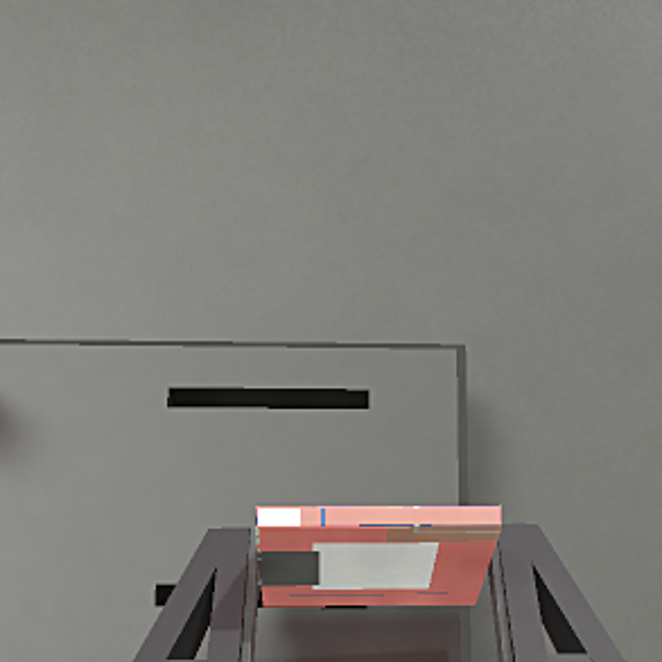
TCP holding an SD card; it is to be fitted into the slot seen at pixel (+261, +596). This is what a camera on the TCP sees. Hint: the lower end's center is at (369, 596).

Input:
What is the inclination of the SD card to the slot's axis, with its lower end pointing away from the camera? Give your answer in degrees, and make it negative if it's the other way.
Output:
+2
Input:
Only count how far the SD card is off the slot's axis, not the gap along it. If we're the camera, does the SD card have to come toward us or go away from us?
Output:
away from us
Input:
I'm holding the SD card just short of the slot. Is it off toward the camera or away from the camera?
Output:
It's off toward the camera.
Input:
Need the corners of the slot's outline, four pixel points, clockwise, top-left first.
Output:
(155, 584), (367, 586), (367, 608), (154, 606)
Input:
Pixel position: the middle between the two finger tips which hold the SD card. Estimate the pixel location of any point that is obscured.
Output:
(373, 541)
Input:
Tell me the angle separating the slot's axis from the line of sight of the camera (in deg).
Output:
16°
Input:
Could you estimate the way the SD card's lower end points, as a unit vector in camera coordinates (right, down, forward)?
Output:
[-0.02, 0.42, 0.91]
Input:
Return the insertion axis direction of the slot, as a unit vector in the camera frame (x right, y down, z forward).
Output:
[0.00, 0.46, 0.89]
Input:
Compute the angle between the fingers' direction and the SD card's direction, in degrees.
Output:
52°
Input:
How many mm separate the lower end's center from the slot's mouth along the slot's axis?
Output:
3.4 mm
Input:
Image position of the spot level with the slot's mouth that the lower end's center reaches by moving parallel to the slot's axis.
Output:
(369, 605)
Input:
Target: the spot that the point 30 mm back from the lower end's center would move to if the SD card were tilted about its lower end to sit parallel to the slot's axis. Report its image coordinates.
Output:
(370, 510)
